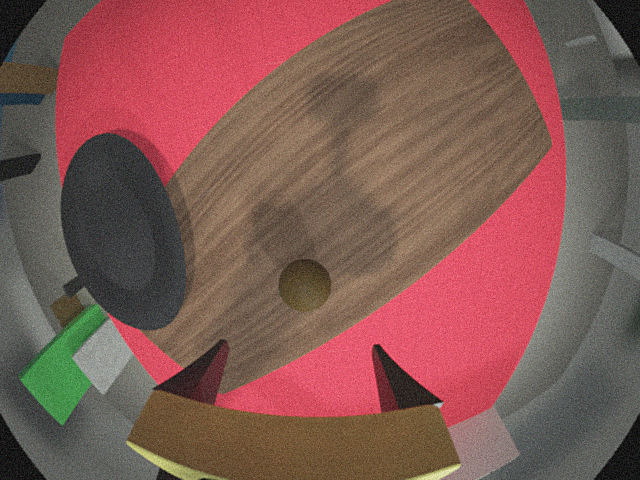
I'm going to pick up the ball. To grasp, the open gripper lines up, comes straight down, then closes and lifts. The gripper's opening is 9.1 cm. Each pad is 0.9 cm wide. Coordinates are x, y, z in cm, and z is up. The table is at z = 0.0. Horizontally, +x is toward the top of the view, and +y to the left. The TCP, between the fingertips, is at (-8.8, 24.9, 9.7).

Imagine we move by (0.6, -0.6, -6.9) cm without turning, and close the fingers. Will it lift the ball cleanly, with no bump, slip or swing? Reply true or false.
true

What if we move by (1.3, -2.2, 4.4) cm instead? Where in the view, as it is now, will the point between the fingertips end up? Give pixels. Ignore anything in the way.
(342, 399)

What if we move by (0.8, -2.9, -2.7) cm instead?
(342, 313)
